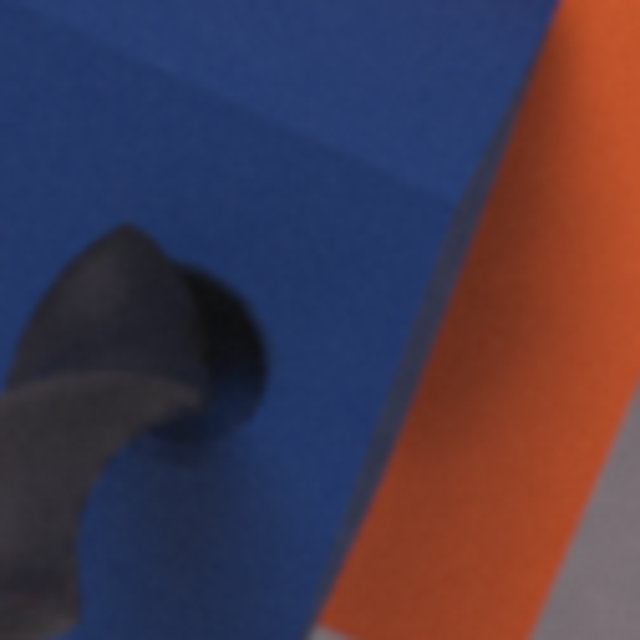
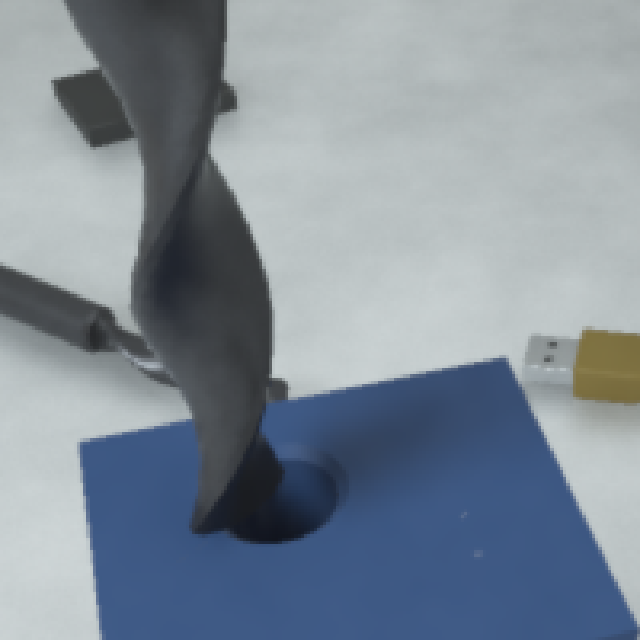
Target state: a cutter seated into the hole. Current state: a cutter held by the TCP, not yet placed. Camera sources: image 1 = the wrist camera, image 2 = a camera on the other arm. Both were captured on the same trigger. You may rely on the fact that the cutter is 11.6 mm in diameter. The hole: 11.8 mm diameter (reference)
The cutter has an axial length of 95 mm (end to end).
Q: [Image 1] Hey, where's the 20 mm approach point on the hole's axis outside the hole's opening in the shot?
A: (86, 495)
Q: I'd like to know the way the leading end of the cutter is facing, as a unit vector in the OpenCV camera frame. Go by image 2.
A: [0.00, 0.76, 0.65]
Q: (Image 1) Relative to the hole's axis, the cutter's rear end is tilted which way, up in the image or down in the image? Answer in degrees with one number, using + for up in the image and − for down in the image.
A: 0
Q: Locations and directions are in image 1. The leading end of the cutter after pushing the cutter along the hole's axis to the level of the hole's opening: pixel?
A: (163, 302)
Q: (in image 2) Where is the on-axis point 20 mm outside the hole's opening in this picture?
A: (249, 327)
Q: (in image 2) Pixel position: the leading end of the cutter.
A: (237, 498)
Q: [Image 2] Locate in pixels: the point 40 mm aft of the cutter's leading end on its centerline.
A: (167, 121)
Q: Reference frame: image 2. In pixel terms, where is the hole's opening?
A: (276, 491)
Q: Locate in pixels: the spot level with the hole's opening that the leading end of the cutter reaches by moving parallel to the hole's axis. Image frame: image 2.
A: (240, 511)
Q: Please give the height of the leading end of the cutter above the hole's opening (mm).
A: 1.8 mm
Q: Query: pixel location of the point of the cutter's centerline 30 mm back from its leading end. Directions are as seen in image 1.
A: (12, 515)
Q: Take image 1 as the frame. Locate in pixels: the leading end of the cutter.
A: (156, 312)
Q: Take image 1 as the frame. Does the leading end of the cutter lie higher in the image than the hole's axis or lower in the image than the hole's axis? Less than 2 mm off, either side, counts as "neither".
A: higher
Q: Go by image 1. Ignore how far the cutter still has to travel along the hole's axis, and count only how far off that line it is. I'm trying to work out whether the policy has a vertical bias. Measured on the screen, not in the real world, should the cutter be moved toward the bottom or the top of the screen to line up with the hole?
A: Bottom
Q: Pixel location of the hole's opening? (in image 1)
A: (172, 364)
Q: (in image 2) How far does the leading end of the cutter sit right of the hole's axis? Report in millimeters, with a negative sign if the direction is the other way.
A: -3.7
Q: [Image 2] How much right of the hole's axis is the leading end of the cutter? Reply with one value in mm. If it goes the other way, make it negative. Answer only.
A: -3.7
